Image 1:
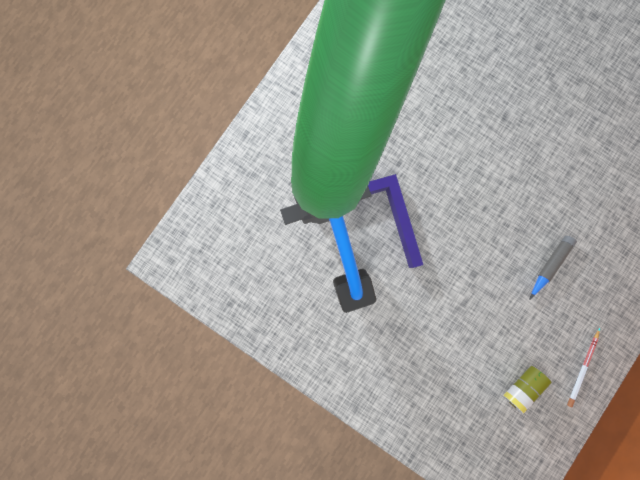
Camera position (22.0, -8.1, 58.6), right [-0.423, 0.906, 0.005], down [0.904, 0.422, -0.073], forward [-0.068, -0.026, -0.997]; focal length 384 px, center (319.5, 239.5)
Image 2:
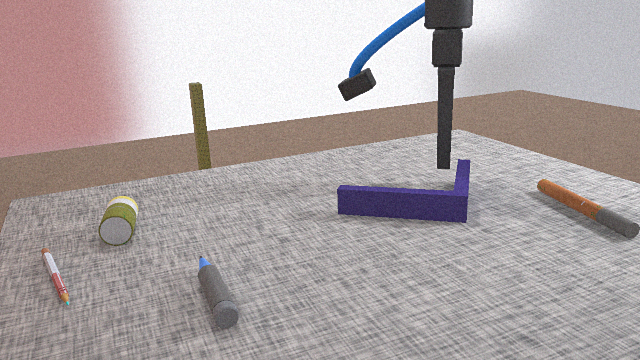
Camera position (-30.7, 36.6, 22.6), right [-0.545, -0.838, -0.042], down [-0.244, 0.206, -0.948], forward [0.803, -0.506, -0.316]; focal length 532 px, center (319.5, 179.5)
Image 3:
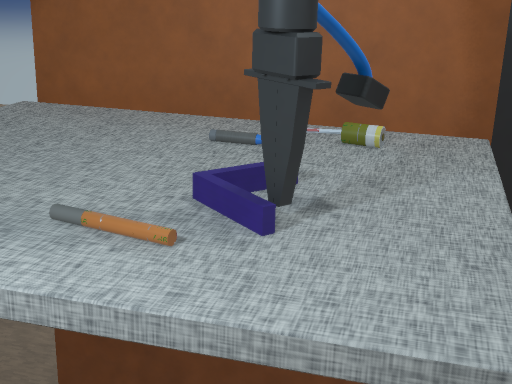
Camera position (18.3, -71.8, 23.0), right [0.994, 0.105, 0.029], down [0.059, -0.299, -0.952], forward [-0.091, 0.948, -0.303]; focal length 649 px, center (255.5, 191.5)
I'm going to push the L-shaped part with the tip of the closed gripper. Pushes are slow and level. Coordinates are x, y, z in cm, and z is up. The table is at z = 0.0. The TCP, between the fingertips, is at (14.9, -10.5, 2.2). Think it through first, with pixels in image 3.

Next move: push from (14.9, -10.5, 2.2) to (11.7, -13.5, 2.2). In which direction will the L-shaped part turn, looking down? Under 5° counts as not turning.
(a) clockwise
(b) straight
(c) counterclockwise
Center of mass: (242, 189)
Path: (279, 204) to (244, 212)
Looking along the push, its line passes 8.0 cm left of the center of mass.
Pushing on the left turns it clockwise.
Answer: a
